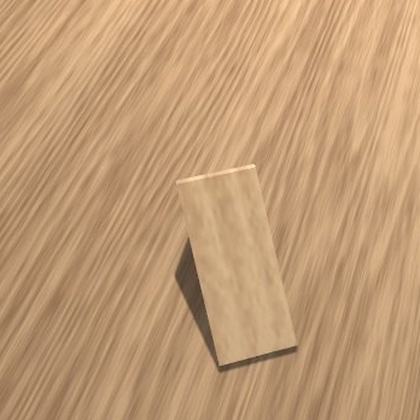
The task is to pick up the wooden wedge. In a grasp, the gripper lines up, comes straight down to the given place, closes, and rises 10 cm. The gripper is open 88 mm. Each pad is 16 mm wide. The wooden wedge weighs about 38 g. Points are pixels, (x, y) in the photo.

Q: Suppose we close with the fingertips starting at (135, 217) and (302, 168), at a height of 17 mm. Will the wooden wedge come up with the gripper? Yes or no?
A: Yes
